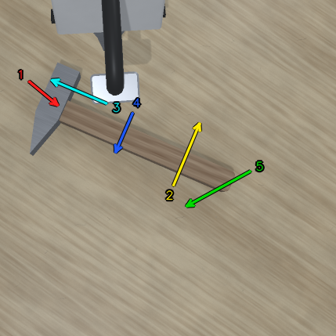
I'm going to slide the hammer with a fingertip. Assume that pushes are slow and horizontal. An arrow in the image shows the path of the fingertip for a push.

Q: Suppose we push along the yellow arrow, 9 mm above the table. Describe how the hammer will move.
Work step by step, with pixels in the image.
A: The push goes from (173, 185) to (199, 123).
In the image, it goes mostly up.
The center of mass is at (64, 108).
The push's line passes right of the center of mass.
Pushing up, right of the center of mass, turns it counterclockwise.
Answer: It slides, and turns counterclockwise by about 25° (seen from above).
